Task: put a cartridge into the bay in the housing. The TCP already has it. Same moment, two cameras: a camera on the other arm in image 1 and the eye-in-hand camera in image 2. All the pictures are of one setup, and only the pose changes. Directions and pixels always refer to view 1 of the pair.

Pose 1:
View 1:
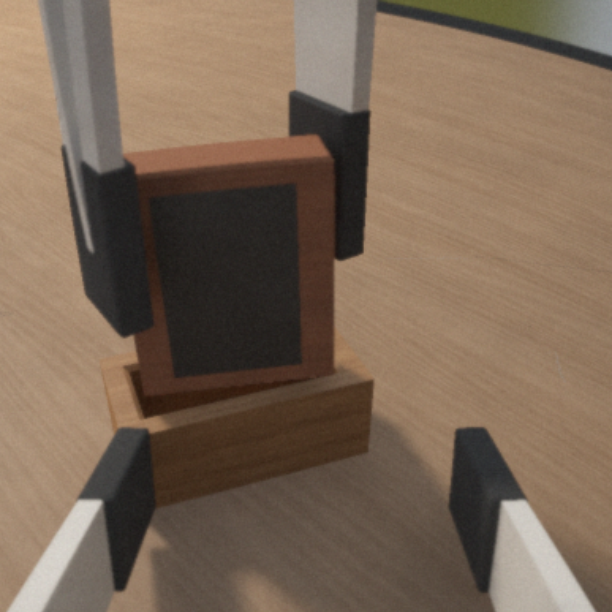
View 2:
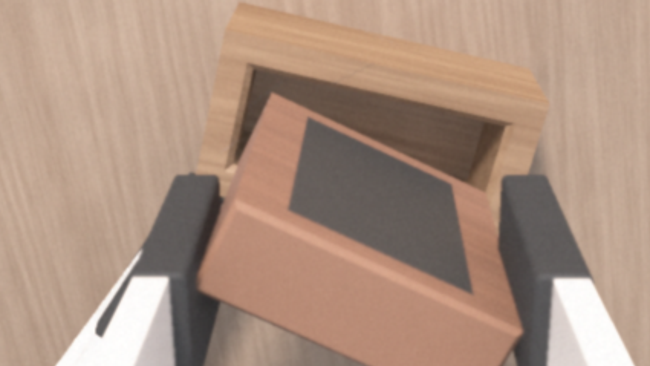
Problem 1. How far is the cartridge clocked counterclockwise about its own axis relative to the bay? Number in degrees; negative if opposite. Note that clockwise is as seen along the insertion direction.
-13
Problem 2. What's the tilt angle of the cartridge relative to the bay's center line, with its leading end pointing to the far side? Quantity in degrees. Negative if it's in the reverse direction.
-1
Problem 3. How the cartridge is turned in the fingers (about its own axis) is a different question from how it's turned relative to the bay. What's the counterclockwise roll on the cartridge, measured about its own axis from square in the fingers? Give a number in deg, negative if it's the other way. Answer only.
-26
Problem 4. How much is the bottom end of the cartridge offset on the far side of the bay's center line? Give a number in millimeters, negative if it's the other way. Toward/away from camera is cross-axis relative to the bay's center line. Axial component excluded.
-4.5
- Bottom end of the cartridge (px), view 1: (237, 369)
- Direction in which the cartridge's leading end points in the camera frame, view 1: [0.04, 0.78, 0.63]

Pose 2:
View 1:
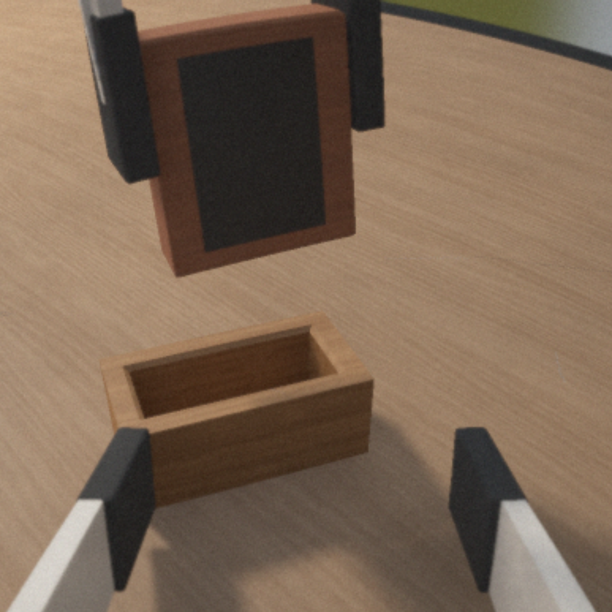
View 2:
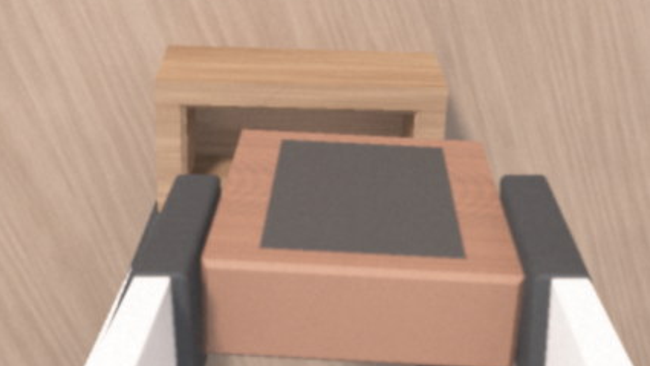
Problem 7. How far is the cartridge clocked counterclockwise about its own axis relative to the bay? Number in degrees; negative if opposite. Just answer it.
0
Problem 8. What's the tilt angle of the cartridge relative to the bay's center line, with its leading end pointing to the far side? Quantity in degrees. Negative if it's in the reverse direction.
-1
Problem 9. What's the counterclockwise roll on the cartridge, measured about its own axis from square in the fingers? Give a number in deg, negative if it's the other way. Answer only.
-3
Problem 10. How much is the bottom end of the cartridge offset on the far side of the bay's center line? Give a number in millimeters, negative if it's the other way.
12.1
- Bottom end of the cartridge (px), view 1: (258, 244)
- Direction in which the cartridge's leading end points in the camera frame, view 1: [0.09, 0.78, 0.62]

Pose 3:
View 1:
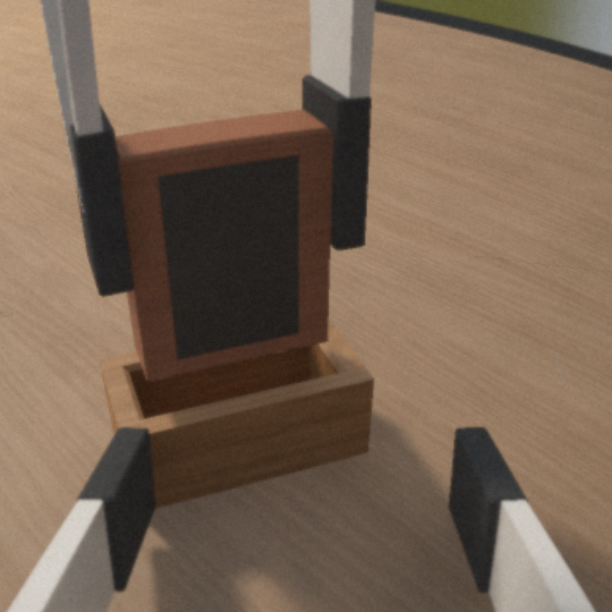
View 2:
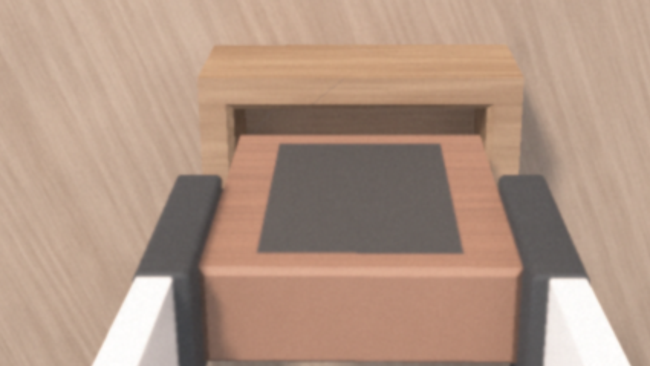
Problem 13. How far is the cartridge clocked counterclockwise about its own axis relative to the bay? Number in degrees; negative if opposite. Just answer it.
0
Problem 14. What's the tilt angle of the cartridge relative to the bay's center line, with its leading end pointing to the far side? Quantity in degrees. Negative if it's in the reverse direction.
0
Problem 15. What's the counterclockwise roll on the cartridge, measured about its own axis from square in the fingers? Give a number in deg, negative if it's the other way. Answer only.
0
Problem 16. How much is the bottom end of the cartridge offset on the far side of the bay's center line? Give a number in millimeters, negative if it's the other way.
0.0
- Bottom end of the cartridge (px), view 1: (230, 346)
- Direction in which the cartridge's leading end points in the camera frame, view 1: [0.01, 0.77, 0.63]
